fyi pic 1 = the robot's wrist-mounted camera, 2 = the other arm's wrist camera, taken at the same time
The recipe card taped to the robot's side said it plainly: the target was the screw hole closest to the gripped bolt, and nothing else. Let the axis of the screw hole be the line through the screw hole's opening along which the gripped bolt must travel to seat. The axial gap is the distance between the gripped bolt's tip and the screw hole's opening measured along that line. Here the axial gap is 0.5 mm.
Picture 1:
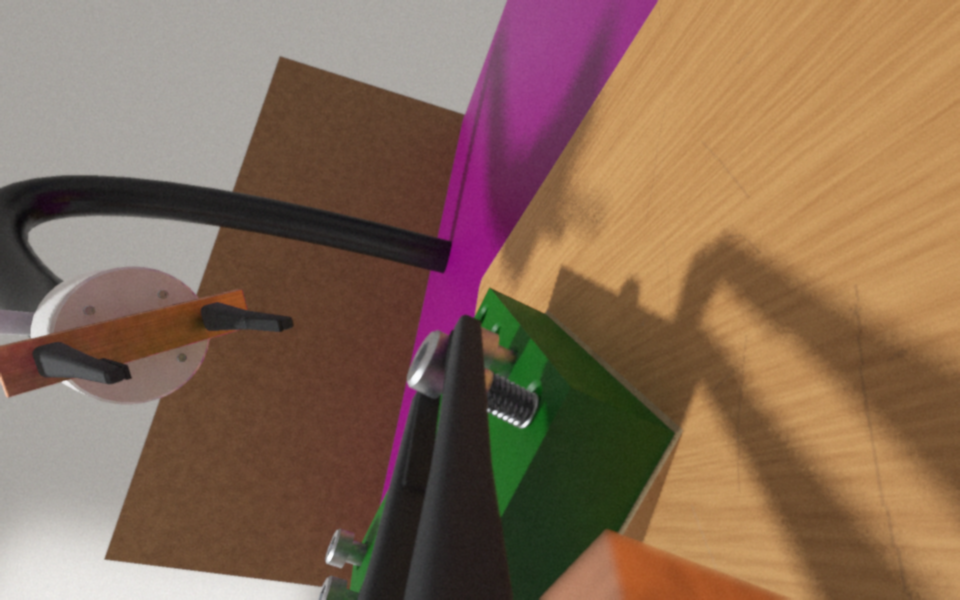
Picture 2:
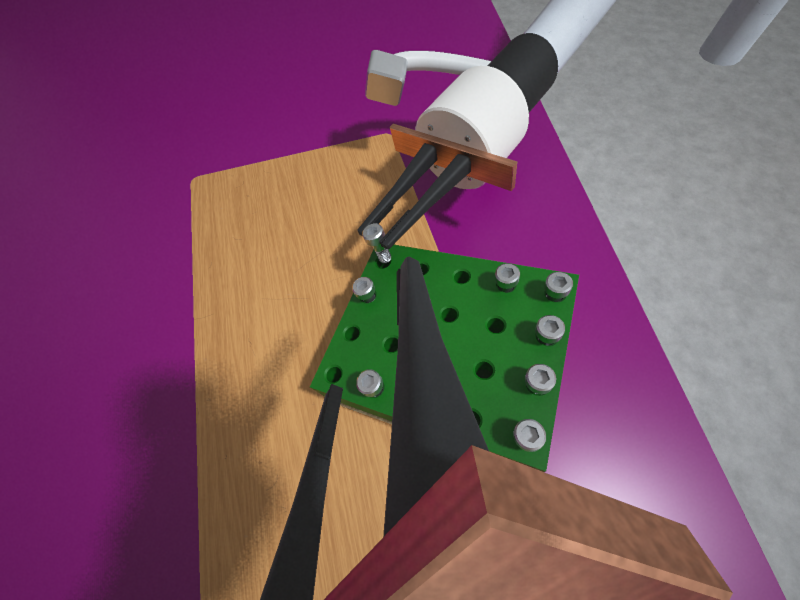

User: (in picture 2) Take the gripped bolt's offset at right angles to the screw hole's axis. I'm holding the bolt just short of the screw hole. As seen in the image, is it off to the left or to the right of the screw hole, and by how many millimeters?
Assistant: To the right, 3 mm
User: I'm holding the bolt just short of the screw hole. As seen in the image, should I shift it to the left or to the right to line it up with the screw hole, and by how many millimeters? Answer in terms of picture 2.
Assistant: To the left, 3 mm
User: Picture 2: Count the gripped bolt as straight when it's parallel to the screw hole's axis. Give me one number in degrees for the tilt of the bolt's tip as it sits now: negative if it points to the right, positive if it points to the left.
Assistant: -3°
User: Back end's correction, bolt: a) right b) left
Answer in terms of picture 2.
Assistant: a
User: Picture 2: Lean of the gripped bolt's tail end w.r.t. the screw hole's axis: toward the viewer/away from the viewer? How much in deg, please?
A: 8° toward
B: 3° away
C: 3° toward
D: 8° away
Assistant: B
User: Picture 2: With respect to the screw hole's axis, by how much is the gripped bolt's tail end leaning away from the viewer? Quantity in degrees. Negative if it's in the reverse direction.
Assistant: 3
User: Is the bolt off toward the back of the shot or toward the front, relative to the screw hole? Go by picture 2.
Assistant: Toward the back
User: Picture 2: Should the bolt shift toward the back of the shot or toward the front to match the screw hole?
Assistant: Toward the front
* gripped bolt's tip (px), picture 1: (528, 411)
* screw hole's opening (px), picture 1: (529, 403)
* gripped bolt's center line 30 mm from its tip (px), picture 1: (428, 360)
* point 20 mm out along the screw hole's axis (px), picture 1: (462, 374)
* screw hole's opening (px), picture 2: (382, 261)
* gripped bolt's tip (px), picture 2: (385, 258)
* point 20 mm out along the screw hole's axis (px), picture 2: (376, 246)
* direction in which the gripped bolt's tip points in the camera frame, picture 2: [0.28, 0.50, 0.82]
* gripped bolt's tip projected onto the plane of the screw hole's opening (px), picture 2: (385, 258)
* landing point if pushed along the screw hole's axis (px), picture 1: (530, 412)
